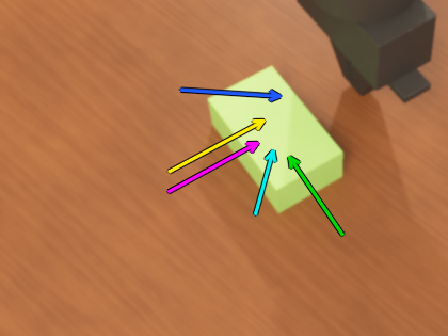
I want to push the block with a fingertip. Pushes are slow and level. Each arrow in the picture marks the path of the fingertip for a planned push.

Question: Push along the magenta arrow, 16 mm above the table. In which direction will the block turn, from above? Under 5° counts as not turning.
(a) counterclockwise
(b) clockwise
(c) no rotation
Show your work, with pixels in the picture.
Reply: The push goes from (168, 191) to (257, 143).
In the picture, it goes mostly right.
The center of mass is at (275, 137).
The push's line passes through the center of mass.
Pushing right, through the center of mass, slides it with almost no turn.
Answer: c
